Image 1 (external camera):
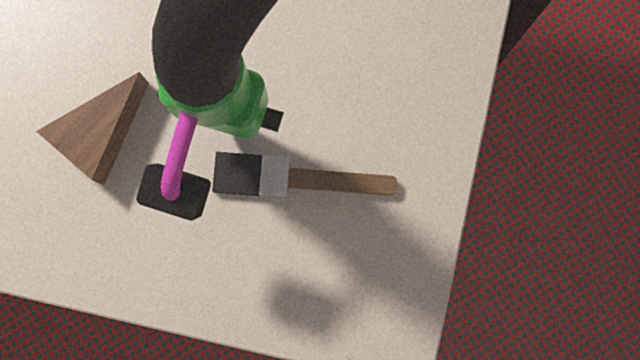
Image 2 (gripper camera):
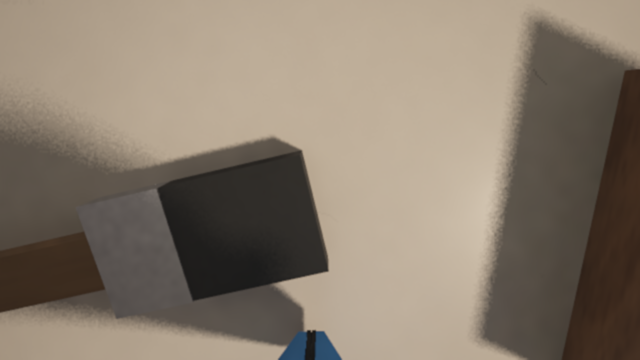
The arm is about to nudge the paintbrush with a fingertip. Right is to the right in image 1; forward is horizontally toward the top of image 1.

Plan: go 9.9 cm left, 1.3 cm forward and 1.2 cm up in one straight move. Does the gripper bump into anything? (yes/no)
yes
